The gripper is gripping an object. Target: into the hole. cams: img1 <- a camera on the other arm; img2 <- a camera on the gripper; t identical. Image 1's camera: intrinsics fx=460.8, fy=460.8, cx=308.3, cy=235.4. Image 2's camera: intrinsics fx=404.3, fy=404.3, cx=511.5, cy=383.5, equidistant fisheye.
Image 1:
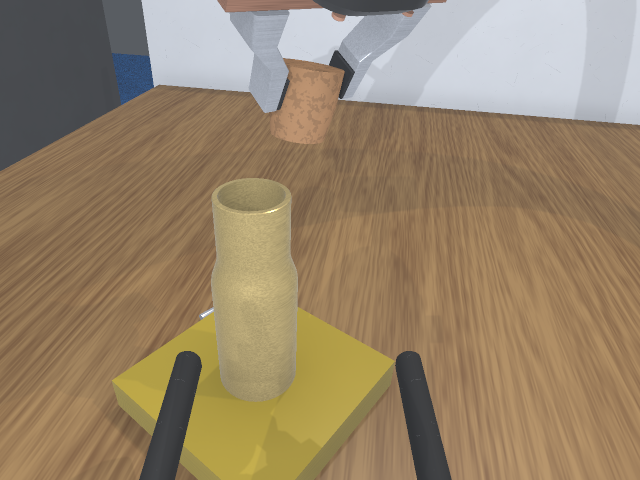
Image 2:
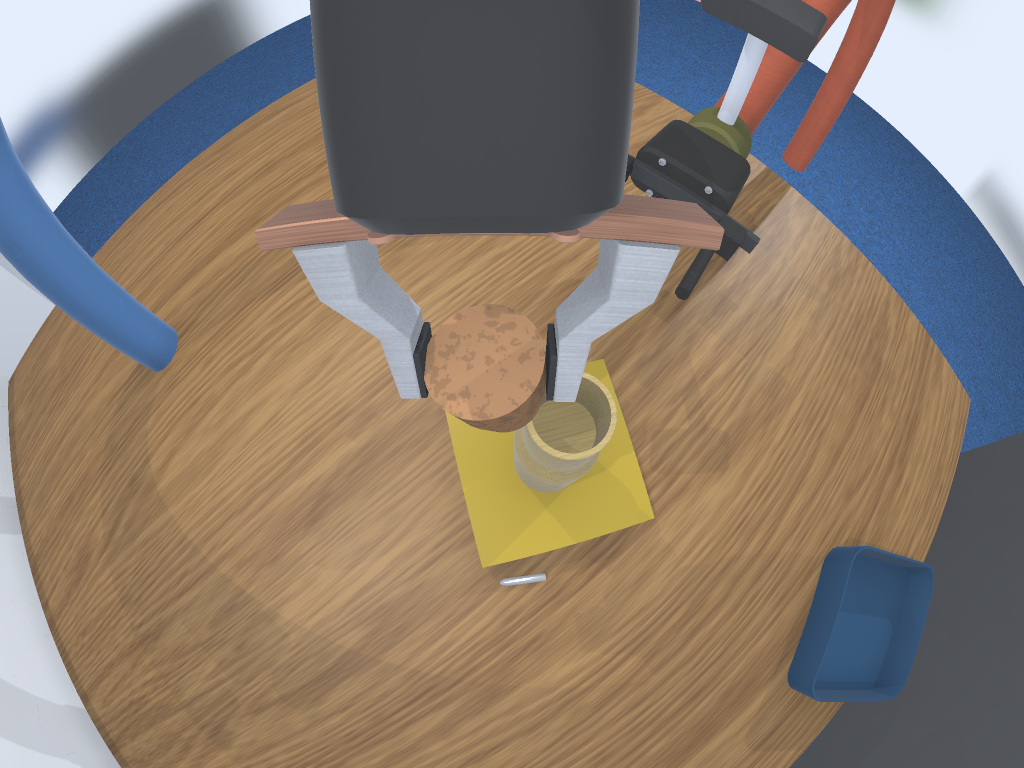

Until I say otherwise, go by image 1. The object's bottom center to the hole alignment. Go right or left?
left
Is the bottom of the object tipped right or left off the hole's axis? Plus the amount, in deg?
left, 7.5°
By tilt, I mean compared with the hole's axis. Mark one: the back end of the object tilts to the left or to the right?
right
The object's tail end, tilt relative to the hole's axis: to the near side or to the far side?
far side
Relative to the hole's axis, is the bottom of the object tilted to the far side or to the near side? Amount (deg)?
near side, 5.4°
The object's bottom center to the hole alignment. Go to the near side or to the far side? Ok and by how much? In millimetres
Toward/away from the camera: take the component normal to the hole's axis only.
near side, 14.8 mm
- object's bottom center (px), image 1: (297, 135)
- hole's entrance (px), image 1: (251, 194)
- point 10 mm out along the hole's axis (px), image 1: (251, 175)
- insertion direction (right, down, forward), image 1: [-0.03, 0.85, 0.53]
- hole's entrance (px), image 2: (571, 413)
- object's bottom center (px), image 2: (504, 394)
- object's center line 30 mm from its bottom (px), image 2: (484, 363)
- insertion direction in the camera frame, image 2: [0.01, 0.33, 0.94]
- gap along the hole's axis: 24.6 mm
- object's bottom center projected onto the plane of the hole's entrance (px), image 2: (505, 413)
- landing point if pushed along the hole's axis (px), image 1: (296, 181)
